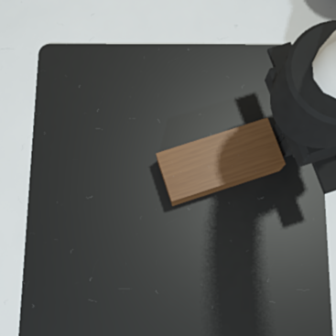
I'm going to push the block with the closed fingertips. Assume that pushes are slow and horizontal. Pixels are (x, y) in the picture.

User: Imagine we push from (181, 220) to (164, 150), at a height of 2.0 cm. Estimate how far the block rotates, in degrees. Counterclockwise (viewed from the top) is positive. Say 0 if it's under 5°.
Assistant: -48
